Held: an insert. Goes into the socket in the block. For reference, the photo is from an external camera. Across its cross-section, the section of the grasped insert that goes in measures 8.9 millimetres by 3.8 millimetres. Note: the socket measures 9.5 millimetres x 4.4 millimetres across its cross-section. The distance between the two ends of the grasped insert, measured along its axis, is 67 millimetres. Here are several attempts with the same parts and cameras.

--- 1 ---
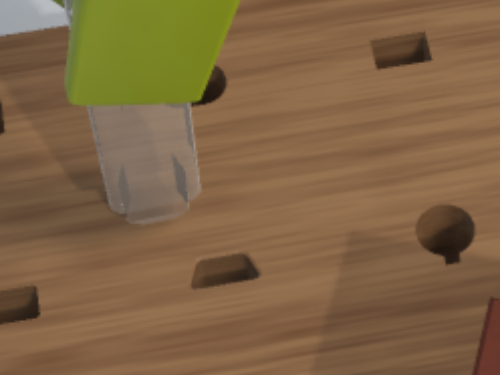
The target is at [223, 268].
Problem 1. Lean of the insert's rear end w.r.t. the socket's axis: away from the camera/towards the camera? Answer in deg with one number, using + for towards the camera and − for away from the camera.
7

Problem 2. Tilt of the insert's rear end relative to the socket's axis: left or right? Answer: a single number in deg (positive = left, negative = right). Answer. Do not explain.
-2

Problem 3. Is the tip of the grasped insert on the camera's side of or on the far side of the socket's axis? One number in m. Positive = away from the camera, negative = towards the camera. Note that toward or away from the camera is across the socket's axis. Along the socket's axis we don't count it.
0.0096

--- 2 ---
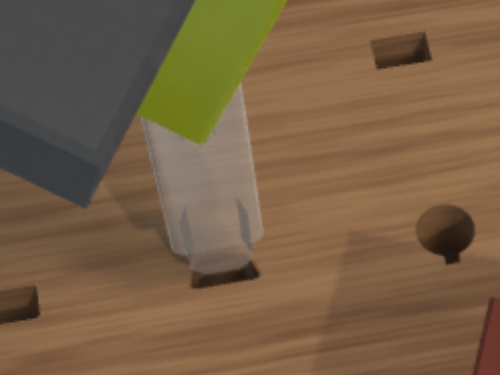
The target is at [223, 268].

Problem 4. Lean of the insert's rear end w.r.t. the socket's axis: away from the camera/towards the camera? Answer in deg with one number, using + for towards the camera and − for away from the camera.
0

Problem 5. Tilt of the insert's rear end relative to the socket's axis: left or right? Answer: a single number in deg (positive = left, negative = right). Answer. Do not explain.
0

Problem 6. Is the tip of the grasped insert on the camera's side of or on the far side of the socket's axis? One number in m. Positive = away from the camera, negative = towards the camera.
-0.0001

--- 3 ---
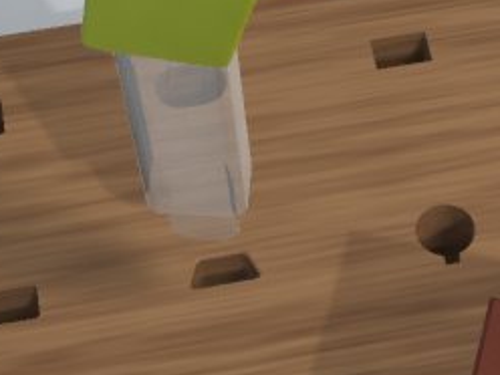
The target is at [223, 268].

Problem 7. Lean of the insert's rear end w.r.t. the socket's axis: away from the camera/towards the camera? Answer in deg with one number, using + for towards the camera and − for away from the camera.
1

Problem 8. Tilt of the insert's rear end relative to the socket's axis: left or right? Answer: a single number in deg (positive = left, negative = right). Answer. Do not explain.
-1

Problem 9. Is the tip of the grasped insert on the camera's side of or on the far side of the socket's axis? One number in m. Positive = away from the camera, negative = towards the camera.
-0.0045

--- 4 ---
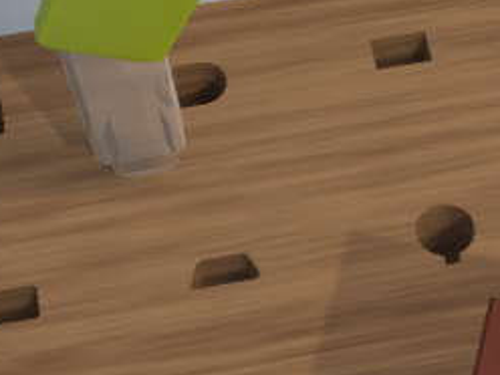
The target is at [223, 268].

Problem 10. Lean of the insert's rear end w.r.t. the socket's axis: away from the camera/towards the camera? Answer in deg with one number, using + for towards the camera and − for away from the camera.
7

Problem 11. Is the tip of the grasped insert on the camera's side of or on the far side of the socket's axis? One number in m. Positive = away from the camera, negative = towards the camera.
0.0177

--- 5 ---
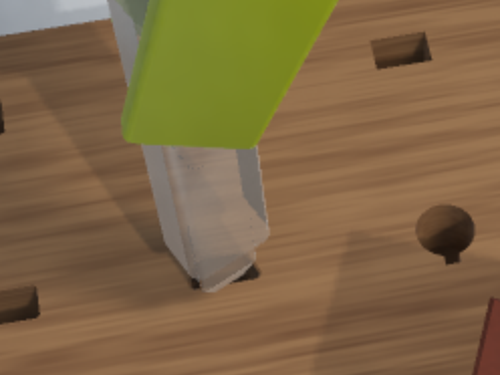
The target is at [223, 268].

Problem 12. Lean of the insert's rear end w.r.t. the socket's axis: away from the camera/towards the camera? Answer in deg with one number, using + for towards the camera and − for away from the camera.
1

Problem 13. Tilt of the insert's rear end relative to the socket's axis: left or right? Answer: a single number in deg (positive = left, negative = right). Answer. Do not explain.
0

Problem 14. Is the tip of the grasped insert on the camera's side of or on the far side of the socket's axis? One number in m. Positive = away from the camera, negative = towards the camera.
-0.0020

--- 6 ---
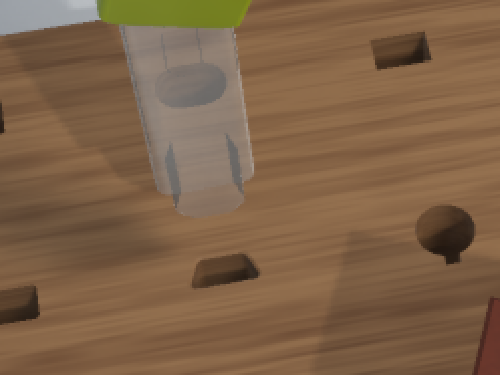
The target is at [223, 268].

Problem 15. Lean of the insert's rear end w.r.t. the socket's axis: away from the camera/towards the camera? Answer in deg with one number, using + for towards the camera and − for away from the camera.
0

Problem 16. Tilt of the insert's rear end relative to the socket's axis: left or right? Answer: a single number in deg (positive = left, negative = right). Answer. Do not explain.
0

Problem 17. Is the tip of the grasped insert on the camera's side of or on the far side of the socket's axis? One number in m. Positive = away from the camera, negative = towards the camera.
0.0000

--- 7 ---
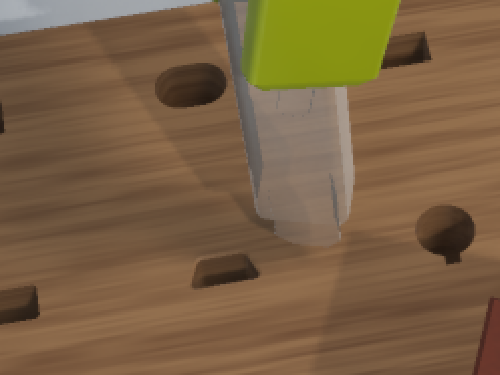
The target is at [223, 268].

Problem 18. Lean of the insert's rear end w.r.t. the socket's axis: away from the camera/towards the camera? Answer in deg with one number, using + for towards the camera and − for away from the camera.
0

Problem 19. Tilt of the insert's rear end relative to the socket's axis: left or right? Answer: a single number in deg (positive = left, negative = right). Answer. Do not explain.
1

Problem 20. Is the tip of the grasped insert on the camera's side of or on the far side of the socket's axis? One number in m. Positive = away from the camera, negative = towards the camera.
0.0002

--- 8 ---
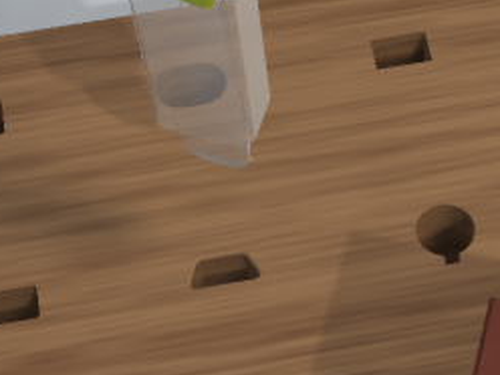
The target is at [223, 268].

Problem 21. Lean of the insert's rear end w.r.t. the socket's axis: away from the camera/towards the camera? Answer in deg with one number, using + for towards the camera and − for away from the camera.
3

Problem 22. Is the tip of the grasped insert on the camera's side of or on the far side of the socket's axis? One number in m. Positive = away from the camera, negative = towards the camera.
0.0014
